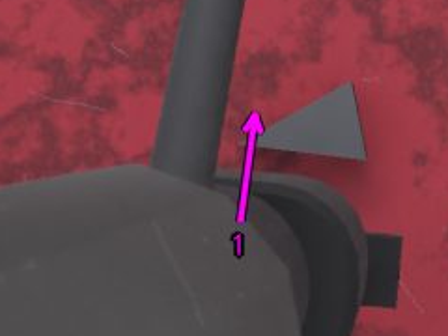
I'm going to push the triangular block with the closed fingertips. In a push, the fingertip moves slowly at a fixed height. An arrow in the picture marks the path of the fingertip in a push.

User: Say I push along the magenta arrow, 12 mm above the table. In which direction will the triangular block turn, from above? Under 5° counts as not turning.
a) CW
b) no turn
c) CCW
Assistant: a
